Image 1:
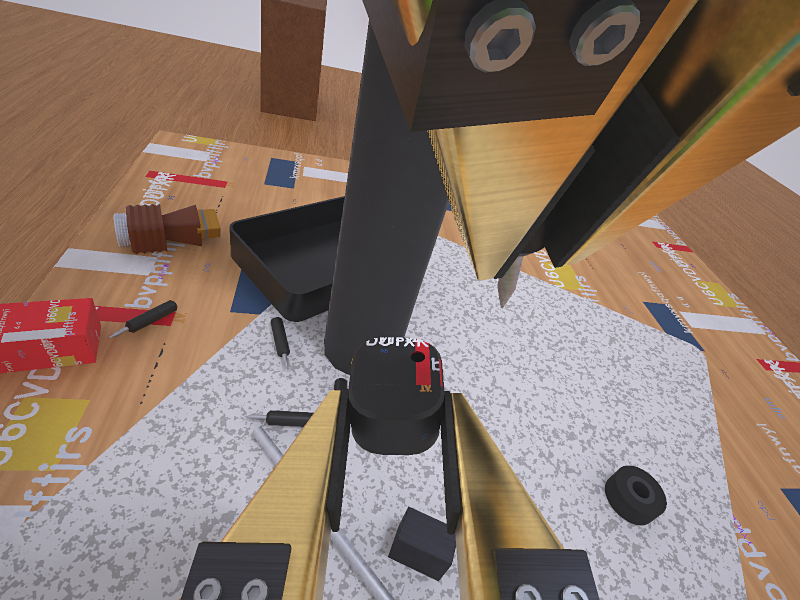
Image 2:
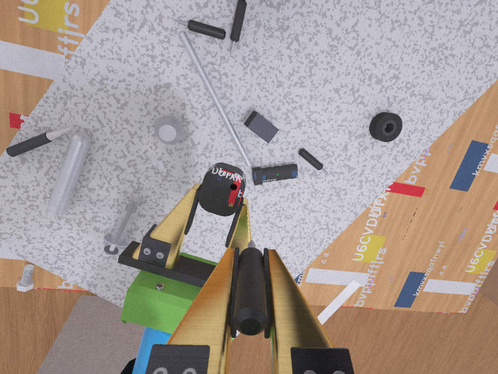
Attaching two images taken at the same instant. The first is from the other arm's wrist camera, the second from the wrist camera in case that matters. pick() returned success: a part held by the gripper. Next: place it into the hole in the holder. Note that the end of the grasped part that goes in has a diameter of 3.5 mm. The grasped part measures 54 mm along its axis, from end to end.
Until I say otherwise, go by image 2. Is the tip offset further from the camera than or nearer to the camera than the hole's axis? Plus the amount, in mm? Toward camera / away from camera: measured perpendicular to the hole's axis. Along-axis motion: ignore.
further, 16 mm
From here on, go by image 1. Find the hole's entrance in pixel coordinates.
(417, 356)
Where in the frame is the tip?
(501, 307)
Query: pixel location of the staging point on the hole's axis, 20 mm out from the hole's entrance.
(421, 298)
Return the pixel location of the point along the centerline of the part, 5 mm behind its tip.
(506, 287)
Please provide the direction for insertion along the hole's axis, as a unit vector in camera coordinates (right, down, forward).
[-0.02, 0.76, 0.65]
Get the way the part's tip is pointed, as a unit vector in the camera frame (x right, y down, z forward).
[-0.02, 0.76, 0.65]
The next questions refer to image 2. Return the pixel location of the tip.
(251, 239)
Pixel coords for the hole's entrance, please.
(233, 187)
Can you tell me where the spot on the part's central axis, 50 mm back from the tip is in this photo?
(250, 317)
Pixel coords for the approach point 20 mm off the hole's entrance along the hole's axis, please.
(230, 198)
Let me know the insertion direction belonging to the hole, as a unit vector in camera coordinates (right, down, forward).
[0.02, -0.28, 0.96]
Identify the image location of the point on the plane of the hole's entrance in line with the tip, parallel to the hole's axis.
(251, 216)
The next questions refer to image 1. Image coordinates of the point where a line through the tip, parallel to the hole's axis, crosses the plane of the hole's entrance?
(481, 398)
